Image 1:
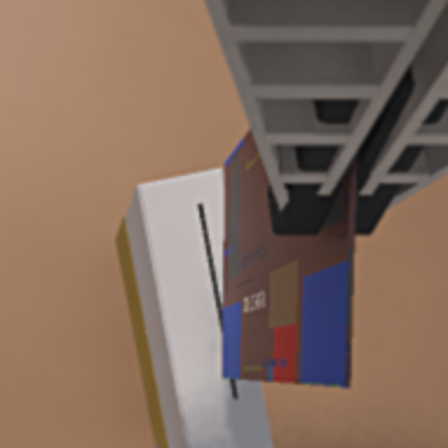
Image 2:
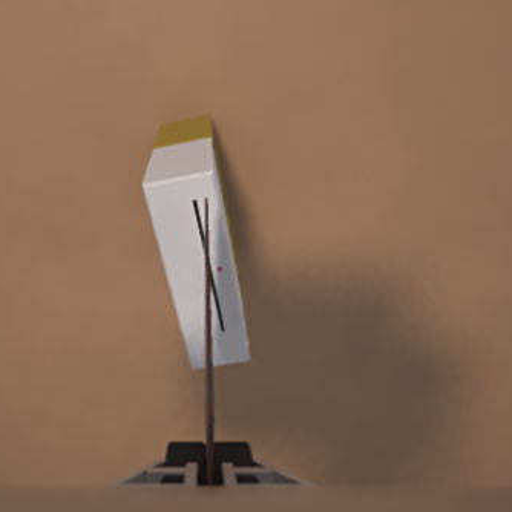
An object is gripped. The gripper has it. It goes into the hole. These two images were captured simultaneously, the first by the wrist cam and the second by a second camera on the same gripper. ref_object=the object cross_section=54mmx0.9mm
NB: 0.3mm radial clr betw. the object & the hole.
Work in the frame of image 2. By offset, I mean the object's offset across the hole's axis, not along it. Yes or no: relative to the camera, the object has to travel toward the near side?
No

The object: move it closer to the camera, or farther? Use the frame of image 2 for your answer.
Farther

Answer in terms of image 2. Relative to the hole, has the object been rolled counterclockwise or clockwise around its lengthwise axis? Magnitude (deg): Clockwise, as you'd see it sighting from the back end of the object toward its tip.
11° clockwise

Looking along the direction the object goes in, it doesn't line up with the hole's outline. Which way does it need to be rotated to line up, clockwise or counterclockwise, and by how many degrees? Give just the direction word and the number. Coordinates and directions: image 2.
counterclockwise 11

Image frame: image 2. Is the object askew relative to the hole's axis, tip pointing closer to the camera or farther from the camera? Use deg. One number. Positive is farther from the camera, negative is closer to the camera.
0

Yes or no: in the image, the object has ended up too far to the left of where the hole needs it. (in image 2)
Yes

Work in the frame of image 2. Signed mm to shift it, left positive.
-1.4 mm
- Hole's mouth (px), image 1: [218, 302]
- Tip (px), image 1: [224, 271]
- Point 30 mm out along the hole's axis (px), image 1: [244, 291]
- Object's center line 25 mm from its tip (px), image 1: [248, 257]
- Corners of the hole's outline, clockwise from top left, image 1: [198, 207], [203, 206], [238, 396], [232, 397]
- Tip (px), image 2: [206, 276]
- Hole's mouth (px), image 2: [209, 270]
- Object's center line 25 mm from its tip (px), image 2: [206, 321]
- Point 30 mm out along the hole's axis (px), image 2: [211, 319]
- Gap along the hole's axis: 1.52 cm
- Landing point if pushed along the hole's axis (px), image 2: [205, 254]
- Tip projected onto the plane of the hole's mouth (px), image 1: [212, 279]
